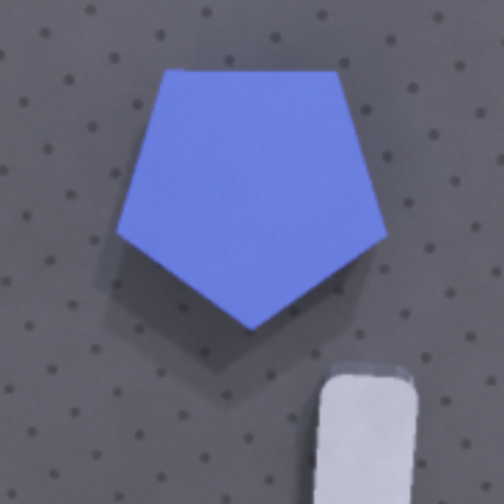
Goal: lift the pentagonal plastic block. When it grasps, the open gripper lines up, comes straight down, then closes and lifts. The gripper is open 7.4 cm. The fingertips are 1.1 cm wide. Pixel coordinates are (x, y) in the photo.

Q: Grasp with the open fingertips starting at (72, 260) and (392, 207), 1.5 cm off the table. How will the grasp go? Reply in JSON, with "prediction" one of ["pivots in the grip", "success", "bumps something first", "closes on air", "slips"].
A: {"prediction": "success"}
